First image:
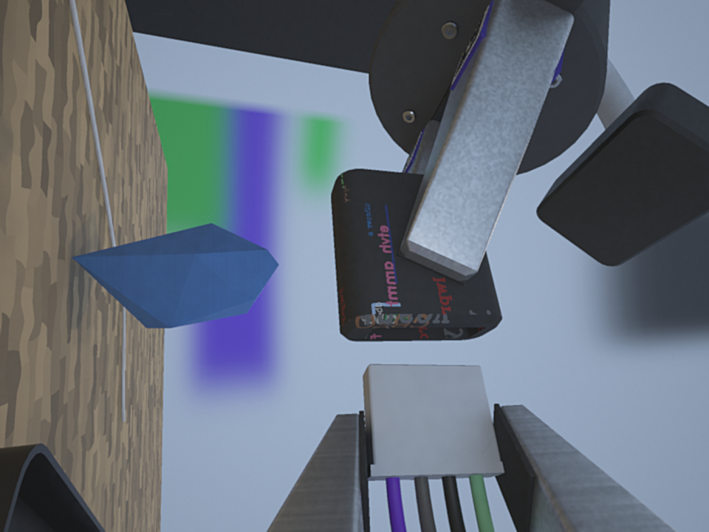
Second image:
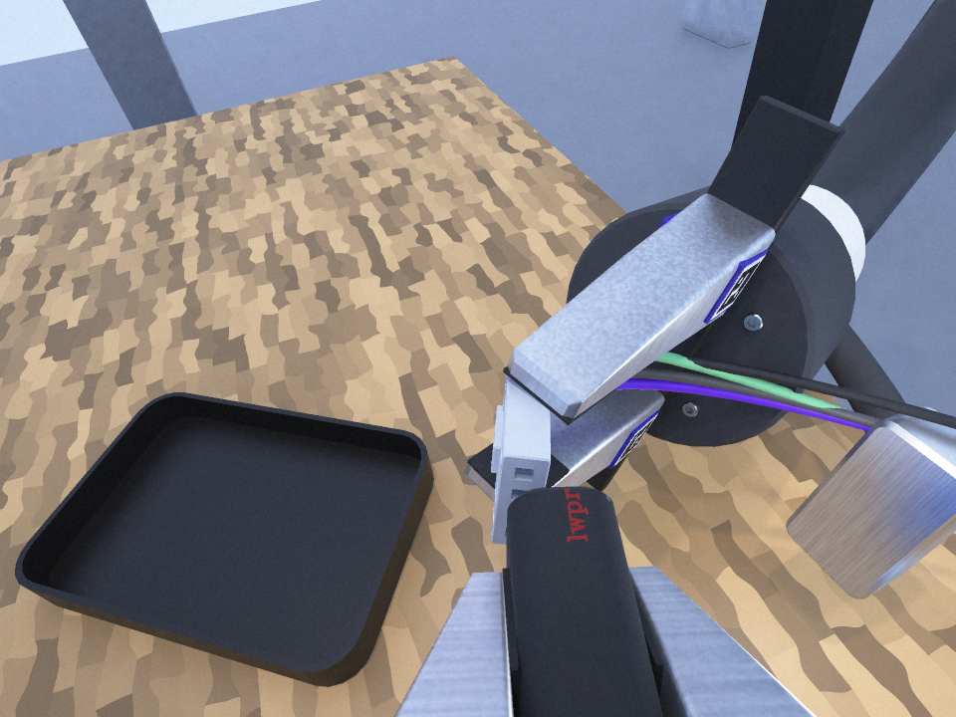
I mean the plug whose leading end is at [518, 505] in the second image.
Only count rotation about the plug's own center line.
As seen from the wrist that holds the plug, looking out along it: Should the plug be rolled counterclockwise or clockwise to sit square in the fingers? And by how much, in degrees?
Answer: 11 degrees counterclockwise
